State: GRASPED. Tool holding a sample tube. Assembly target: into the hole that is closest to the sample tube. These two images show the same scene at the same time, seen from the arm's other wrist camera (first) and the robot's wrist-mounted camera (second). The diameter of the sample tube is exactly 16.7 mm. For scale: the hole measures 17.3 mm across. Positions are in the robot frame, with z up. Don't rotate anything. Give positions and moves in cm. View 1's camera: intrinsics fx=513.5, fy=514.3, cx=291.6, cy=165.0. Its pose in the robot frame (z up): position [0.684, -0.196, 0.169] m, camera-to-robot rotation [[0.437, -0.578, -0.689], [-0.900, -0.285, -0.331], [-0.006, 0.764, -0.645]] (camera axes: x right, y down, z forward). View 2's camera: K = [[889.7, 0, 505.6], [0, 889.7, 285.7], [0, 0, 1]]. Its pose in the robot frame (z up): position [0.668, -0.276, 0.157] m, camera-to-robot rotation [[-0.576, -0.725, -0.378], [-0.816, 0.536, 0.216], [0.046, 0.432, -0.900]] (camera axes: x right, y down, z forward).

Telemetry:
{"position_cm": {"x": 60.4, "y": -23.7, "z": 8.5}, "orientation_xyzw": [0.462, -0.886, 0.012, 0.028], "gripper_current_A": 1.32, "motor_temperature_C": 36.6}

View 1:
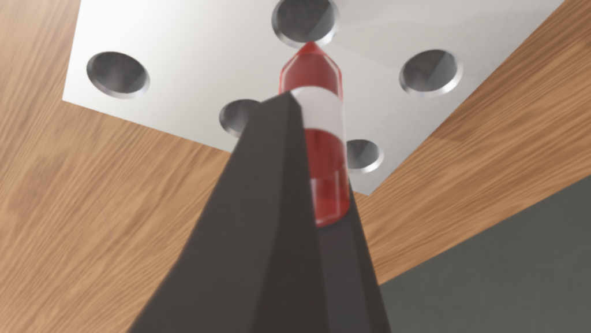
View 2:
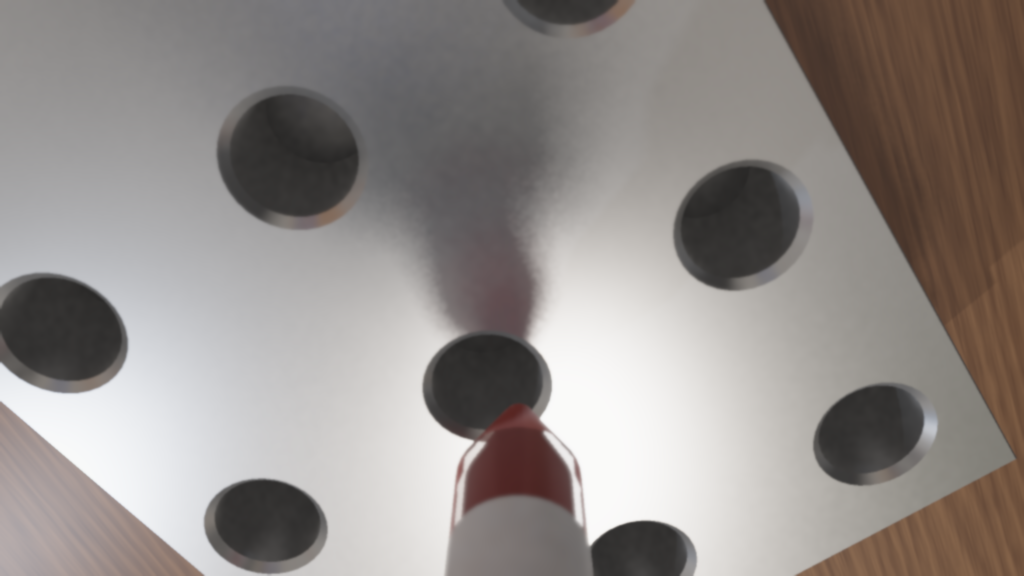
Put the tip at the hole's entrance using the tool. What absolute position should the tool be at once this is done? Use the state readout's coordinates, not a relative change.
{"x": 60.7, "y": -23.4, "z": 7.8}
